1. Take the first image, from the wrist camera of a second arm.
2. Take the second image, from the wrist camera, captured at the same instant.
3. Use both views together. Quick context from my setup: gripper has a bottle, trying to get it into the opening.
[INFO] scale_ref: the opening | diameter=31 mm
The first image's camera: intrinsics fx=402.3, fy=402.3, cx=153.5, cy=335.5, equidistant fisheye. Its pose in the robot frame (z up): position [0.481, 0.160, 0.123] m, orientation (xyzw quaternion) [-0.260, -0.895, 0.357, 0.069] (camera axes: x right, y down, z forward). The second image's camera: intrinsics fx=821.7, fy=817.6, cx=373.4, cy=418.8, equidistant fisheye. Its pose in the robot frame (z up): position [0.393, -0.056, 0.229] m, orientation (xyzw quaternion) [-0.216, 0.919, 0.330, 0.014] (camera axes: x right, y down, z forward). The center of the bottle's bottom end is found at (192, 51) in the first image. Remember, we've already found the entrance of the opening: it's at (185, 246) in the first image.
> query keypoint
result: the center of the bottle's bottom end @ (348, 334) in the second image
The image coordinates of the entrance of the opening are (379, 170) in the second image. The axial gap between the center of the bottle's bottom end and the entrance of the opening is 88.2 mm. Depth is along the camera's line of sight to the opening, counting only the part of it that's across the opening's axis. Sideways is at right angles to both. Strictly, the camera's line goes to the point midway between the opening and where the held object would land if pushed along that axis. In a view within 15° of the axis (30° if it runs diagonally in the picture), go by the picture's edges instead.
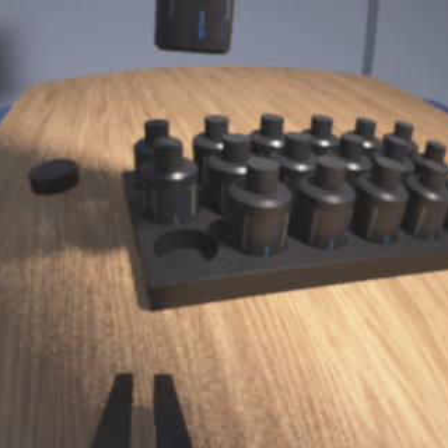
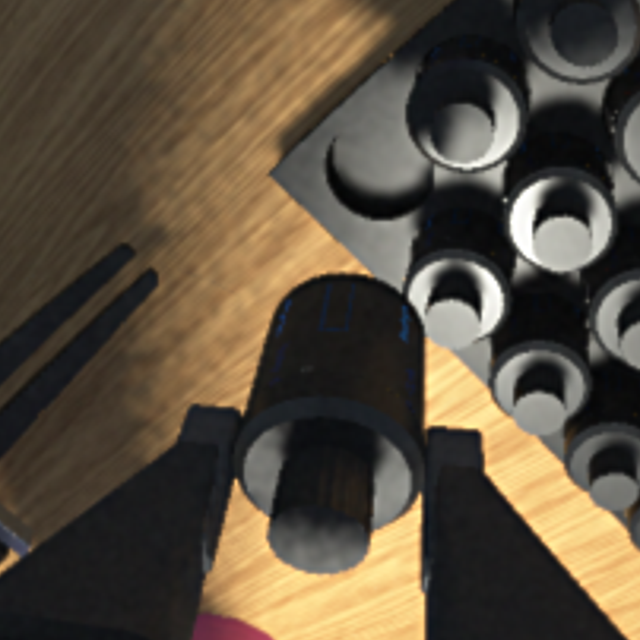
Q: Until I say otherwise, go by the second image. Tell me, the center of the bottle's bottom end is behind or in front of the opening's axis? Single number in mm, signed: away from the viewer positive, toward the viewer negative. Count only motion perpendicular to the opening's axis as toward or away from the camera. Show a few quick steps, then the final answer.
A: The second image: leading end at (348, 334), opening at (379, 170)
The first image: leading end at (192, 51), opening at (185, 246)
Let g be the gap along the axis, d the offset away from the second image's camera, and s the offset to the right in the second image
s ≈ 8.1 mm
In the second image it looks 29.6 mm out along the axis: 0.38 g + 0.93 d - 0.04 s = 29.6
In the first image it looks 76.7 mm out along the axis: 0.82 g - 0.46 d + 0.33 s = 76.7
Solving: g = 88.1 mm, d = -3.8 mm
Answer: -3.8

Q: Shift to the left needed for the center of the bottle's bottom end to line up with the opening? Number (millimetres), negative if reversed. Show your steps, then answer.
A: Leading end at (348, 334), opening at (379, 170)
Gap along the axis ≈ 88.2 mm
Pushed straight in, it lands at (410, 171)
Its miss has a component of 29.2 px to the right
Scale that way ≈ 3.6 px/mm
Offset = 29.2 / 3.6 = 8.1 mm
Answer: +8.1

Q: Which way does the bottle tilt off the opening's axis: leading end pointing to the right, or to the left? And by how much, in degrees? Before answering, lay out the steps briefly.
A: Leading end at (348, 334)
50 mm back along its center line: (319, 534)
If it were straight, that would be at (277, 523)
The difference has a component of 42.7 px to the right
At about 7.26 px/mm, that's 42.7 / 7.26 = 5.9 mm
Its rear end leans asin(5.9 / 50) = 7° that way, so its leading end points to the left
Answer: left, 7°
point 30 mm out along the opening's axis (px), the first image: (184, 189)
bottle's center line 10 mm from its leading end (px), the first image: (193, 27)
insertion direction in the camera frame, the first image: [0.06, 0.67, 0.74]
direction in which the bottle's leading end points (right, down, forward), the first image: [-0.03, 0.73, 0.68]
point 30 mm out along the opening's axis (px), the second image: (359, 211)
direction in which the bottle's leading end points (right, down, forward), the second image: [0.05, -0.63, 0.77]
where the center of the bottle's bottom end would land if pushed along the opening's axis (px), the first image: (194, 237)
